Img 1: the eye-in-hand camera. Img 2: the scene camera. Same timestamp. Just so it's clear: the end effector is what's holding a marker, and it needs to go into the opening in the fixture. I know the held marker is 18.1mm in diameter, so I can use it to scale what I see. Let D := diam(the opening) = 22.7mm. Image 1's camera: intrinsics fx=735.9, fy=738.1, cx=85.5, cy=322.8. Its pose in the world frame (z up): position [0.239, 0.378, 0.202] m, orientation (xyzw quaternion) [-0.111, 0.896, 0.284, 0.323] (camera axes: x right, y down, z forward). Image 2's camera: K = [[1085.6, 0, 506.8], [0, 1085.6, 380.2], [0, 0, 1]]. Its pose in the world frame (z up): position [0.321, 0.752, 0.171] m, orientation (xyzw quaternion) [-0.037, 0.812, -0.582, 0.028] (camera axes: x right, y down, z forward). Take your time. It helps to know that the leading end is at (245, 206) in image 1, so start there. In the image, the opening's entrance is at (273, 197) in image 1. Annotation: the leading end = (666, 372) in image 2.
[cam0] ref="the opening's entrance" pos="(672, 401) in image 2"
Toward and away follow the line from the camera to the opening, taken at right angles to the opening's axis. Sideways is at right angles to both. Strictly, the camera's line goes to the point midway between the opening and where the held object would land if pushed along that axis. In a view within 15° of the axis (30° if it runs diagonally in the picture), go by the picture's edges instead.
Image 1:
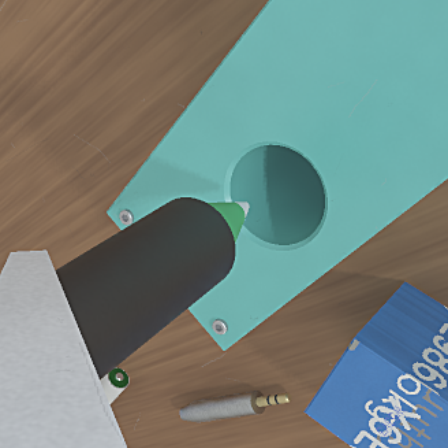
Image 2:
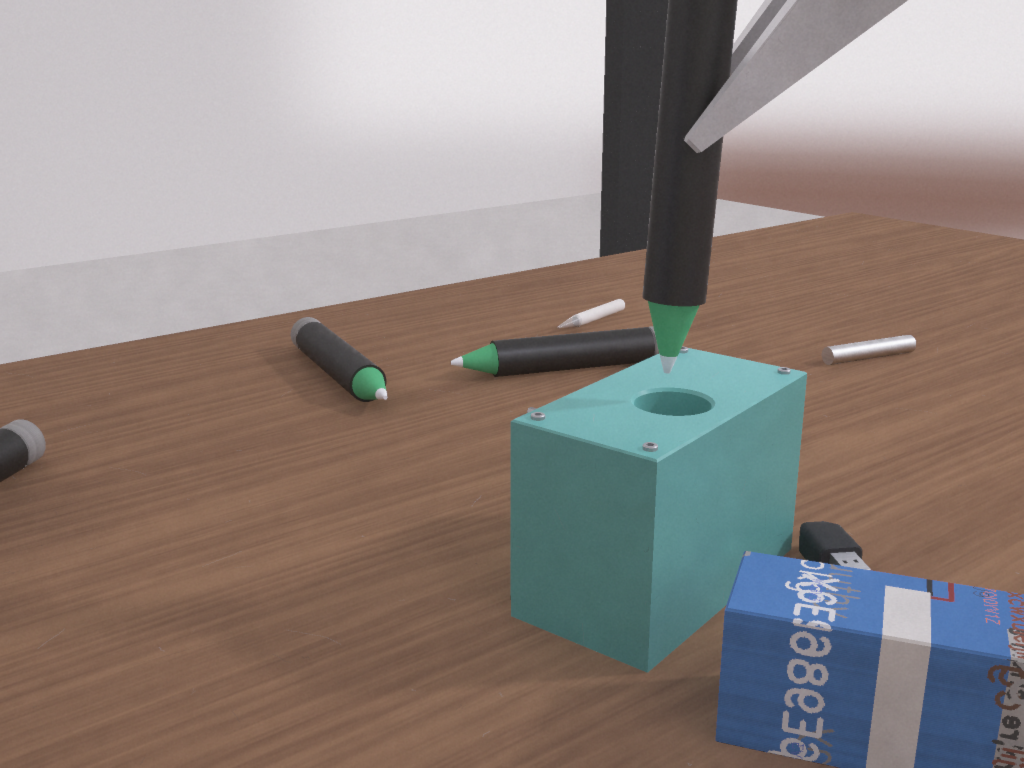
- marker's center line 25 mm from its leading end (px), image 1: (184, 248)
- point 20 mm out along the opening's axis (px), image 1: (225, 231)
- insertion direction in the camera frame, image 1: [0.64, -0.44, 0.63]
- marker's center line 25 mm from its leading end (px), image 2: (675, 288)
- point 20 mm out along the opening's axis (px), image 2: (676, 335)
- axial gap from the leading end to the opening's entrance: 8.6 mm
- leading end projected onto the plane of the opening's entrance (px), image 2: (665, 400)
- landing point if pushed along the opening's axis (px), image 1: (265, 192)

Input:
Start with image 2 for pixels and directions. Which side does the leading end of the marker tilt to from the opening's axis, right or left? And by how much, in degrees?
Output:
3° left

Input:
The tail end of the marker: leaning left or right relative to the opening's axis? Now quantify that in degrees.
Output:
3° right

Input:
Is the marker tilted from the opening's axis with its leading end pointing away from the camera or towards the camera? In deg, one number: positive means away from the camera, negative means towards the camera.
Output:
-2

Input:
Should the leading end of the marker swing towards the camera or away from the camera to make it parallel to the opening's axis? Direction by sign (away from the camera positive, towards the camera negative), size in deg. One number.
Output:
2

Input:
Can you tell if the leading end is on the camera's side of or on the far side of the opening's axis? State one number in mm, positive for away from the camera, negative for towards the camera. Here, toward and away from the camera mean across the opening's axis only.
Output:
0.4
